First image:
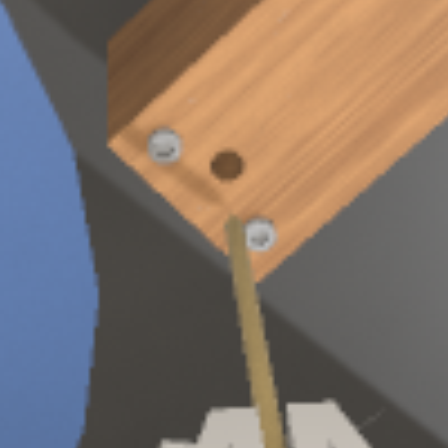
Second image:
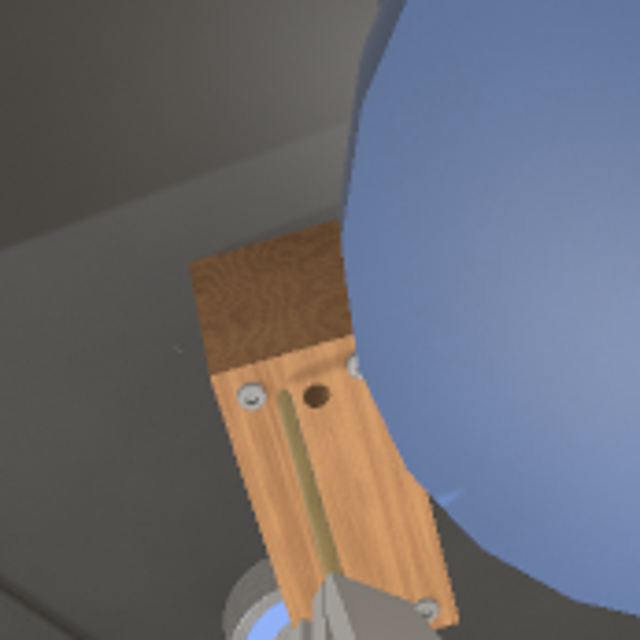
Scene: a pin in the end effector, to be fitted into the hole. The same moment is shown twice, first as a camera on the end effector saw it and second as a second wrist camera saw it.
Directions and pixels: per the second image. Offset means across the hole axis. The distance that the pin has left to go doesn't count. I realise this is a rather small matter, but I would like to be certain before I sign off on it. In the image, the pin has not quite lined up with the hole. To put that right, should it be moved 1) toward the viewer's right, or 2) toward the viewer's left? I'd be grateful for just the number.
1
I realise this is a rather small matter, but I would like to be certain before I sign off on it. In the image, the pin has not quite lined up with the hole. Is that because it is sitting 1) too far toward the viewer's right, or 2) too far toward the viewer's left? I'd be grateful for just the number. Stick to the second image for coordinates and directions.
2
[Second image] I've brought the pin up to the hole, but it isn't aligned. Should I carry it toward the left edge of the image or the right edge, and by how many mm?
The right edge, 5 mm
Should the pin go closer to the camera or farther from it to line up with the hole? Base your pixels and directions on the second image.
Farther
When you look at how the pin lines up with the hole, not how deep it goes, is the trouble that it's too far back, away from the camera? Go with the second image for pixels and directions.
No
